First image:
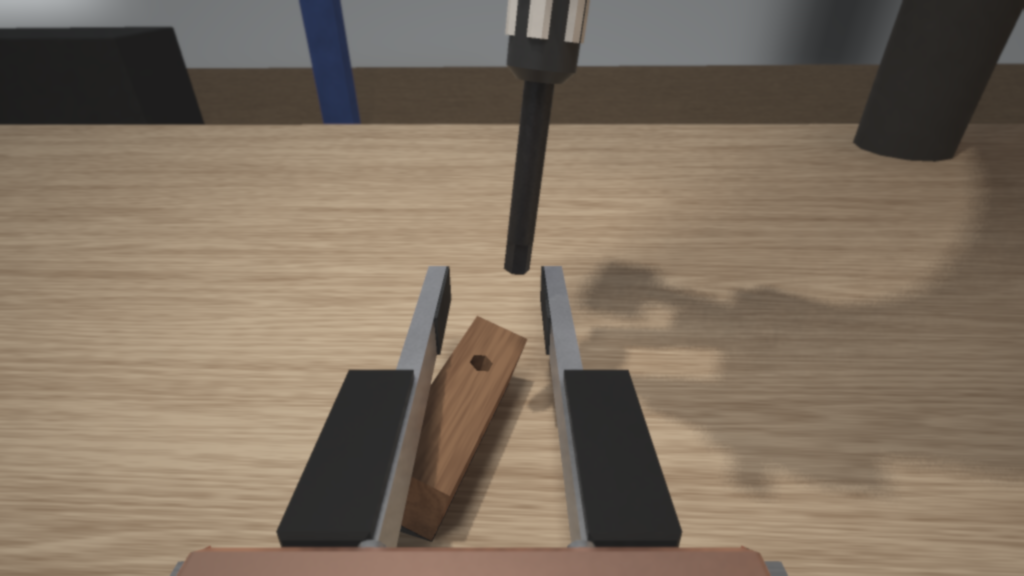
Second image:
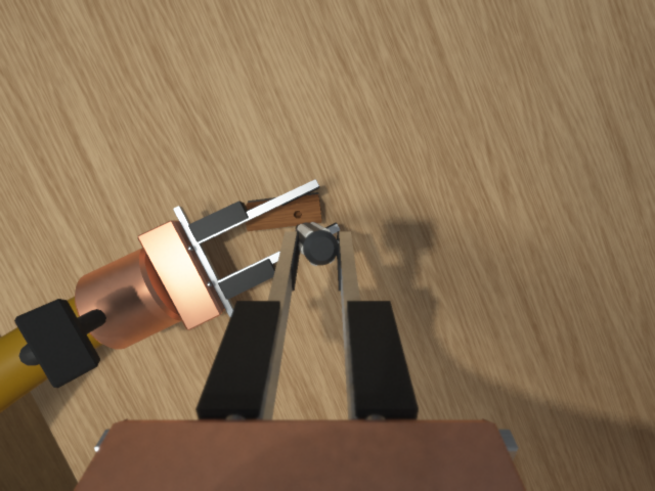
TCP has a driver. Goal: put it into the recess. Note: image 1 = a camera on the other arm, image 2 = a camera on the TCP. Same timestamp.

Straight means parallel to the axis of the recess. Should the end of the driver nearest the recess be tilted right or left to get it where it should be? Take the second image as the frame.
right

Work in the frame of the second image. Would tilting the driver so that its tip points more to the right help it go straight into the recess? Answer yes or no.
yes

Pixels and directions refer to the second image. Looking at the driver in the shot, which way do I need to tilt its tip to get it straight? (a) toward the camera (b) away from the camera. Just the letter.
a

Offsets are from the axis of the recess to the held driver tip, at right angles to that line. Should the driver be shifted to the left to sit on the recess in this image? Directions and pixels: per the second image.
Yes

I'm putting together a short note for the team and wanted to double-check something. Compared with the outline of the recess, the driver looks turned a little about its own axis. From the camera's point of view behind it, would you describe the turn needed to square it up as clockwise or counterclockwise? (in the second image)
Counterclockwise

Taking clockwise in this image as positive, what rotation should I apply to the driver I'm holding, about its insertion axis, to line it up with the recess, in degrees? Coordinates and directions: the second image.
-6.1°

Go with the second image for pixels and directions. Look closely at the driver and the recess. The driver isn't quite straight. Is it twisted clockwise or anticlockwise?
clockwise
